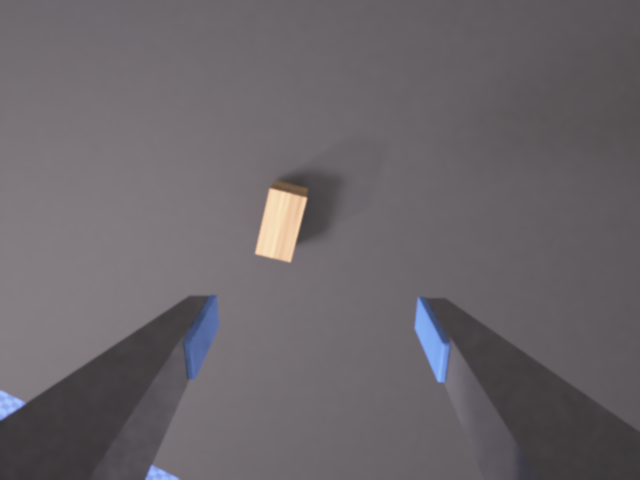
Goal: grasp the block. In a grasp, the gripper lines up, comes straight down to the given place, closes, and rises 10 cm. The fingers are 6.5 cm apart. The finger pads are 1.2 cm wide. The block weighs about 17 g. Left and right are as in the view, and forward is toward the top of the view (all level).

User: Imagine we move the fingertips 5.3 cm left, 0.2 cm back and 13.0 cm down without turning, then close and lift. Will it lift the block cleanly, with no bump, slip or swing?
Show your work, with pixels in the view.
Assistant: Open fingertips: [185, 214] and [286, 215]
Their height above the table: 1.6 cm
Way in: a finger hits the block at [288, 229].
Answer: No
